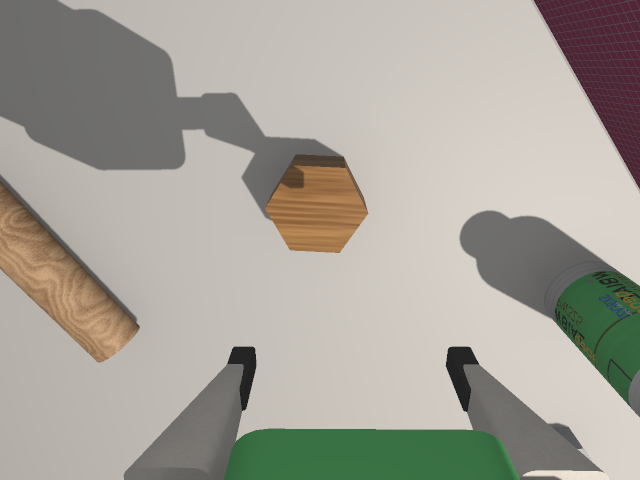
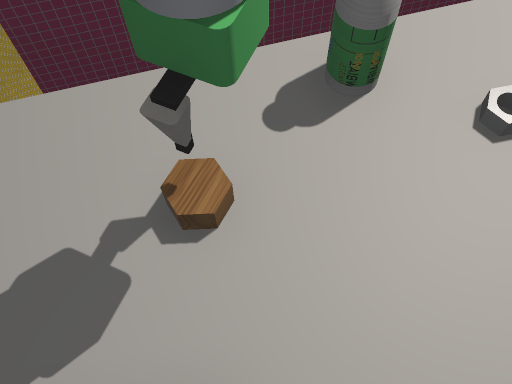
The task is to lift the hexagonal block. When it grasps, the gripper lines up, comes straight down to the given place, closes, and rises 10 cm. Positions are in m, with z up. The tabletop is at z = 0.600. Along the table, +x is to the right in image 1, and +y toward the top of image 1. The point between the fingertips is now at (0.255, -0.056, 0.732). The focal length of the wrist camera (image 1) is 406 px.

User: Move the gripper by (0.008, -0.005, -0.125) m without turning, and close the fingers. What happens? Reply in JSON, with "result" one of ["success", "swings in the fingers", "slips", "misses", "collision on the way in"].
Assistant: {"result": "collision on the way in"}

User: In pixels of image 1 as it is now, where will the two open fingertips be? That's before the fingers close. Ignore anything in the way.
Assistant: (301, 233) and (404, 232)

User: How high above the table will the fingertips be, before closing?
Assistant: 0.007 m
